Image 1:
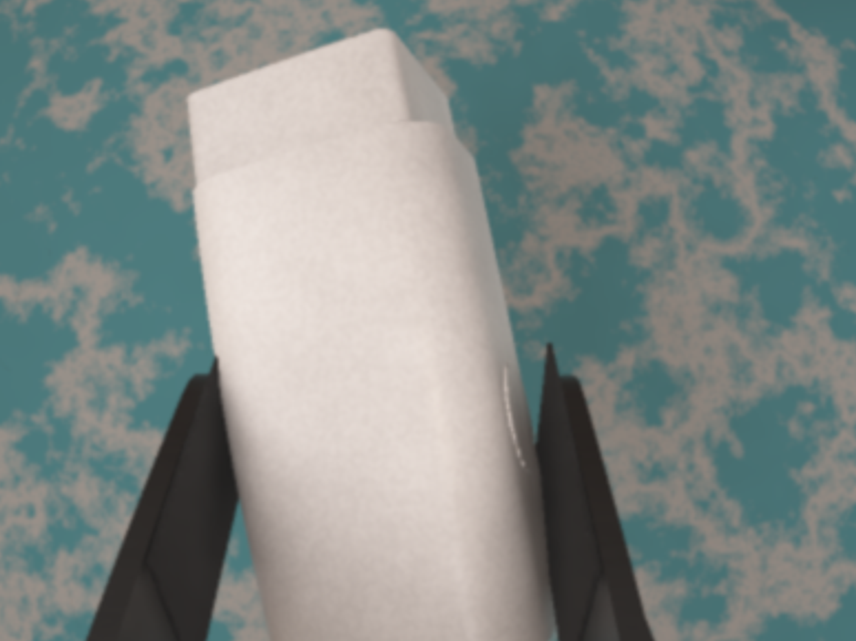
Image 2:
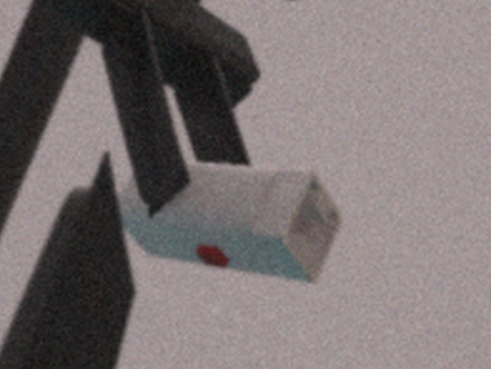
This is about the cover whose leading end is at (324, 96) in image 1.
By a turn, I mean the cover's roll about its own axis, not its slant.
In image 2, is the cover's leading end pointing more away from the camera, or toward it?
toward
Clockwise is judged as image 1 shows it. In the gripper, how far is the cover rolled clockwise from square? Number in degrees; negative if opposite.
-17
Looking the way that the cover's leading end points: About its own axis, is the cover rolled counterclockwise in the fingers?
yes
